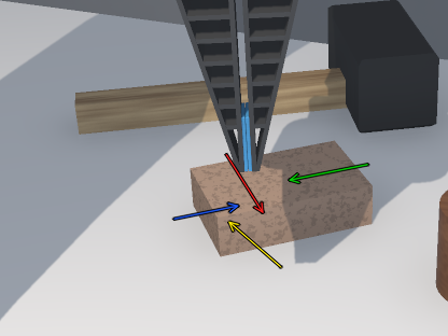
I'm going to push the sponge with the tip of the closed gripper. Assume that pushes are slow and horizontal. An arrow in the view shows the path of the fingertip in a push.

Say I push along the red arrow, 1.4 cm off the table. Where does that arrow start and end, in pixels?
From [226, 154] to [262, 212]

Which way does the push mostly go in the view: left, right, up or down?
down

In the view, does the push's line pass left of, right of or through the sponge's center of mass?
Left of it

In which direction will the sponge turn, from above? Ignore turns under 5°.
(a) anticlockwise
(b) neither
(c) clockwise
a
